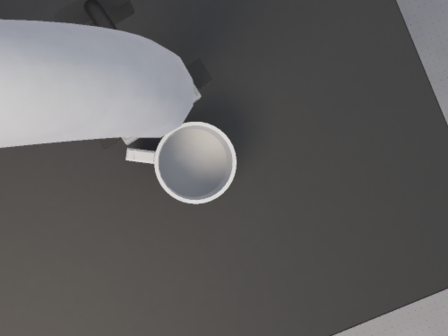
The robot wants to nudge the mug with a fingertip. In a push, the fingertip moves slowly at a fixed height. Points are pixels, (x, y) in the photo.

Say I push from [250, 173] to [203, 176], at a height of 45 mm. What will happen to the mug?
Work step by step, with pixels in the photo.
In the photo, it goes mostly left.
The center of mass is at [188, 162].
The push's line passes below the center of mass.
Pushing left, below the center of mass, turns it clockwise.
Answer: It slides, and turns clockwise by about 20° (seen from above).
